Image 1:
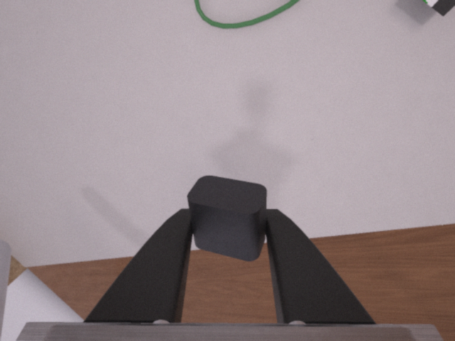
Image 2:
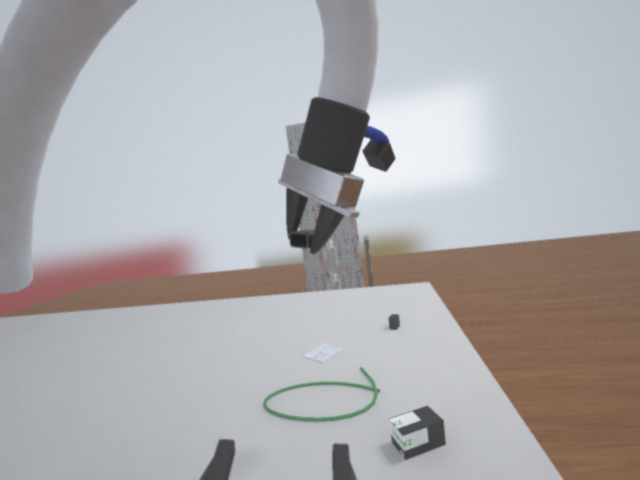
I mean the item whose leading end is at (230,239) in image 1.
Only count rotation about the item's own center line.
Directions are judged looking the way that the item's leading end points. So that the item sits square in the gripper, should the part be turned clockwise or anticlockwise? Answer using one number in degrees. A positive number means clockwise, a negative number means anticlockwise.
-20

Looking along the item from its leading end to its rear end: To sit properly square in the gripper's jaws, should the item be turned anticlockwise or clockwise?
clockwise

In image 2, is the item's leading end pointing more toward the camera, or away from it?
toward

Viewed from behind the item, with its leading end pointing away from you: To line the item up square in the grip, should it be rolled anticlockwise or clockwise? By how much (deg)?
anticlockwise, 20 degrees
